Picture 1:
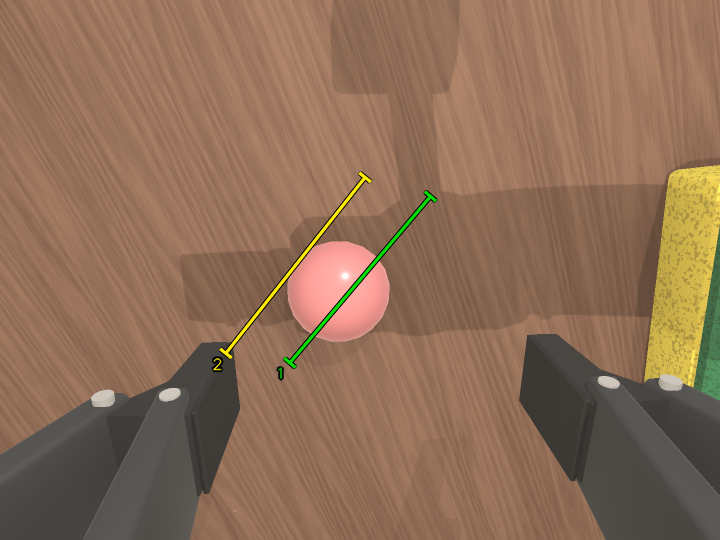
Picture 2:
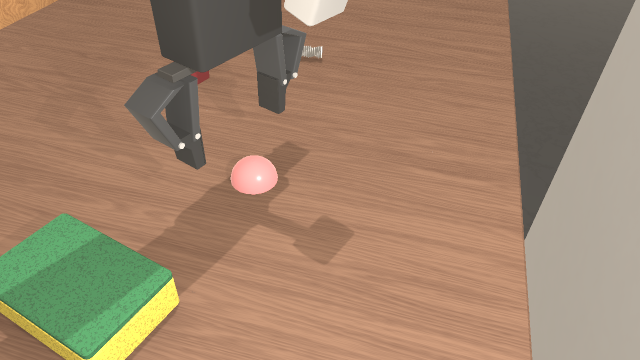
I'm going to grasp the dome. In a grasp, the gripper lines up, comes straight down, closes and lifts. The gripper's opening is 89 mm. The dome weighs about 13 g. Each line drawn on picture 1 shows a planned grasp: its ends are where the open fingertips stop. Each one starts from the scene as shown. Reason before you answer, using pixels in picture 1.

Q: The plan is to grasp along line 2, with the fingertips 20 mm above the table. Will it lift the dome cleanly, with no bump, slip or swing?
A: Open fingertips: [225, 353] and [365, 177]
Way in: clear.
Between the pads: nothing. They close 1 mm short of it.
Answer: No.

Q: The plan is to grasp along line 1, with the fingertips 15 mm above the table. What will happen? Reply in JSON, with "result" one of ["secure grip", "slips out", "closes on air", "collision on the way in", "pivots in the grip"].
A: Open fingertips: [289, 362] and [430, 196]
Way in: clear.
The fingers overlap it by 7 mm from their tips.
They meet a corner or a slope.
That's too steep for friction to hold.
Answer: {"result": "slips out"}
